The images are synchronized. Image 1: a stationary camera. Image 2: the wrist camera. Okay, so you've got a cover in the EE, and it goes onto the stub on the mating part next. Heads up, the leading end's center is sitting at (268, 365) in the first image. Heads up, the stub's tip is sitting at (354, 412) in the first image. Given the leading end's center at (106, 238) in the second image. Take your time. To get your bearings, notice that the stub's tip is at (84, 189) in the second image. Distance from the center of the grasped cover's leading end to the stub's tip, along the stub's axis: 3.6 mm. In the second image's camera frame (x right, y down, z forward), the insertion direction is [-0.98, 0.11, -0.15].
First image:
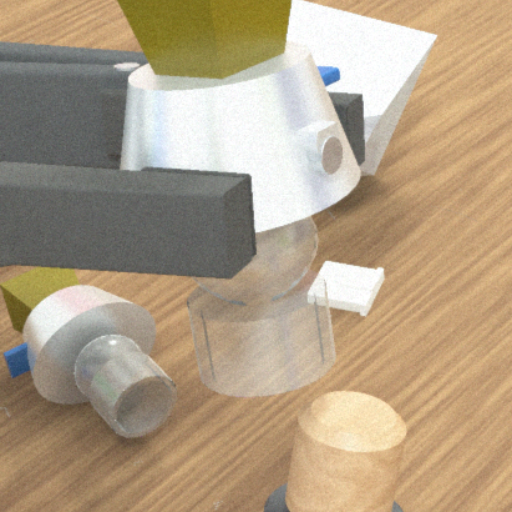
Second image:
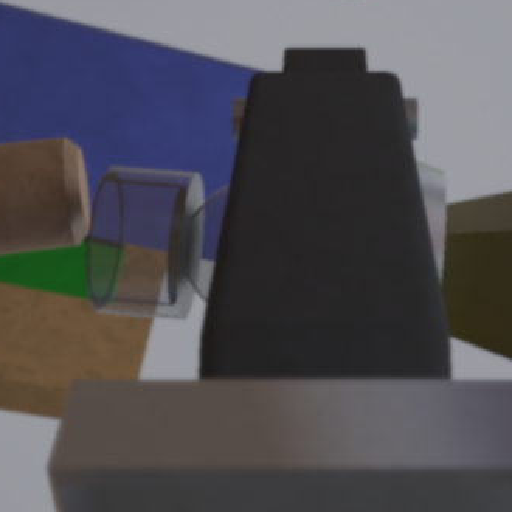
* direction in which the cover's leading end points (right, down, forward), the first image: [0.08, 0.91, 0.41]
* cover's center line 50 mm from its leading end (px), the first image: (221, 68)
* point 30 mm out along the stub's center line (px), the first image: (382, 244)
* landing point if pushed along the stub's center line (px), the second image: (82, 241)
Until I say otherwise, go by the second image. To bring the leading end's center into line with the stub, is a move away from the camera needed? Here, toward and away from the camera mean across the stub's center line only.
yes
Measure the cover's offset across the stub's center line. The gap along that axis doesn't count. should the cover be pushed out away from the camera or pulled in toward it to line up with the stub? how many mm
pushed out away from the camera, 13.6 mm
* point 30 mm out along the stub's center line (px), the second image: (262, 169)
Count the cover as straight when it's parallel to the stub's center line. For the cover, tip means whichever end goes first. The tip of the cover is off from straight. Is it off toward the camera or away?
away
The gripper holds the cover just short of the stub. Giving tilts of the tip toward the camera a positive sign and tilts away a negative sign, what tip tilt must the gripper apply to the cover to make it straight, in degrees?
+10°
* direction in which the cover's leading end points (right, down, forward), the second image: [-1.00, -0.08, 0.03]
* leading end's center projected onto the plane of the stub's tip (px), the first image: (265, 384)
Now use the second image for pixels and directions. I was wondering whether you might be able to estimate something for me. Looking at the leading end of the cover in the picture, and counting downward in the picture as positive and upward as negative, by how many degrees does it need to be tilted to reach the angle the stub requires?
+11°
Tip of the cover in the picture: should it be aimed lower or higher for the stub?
lower
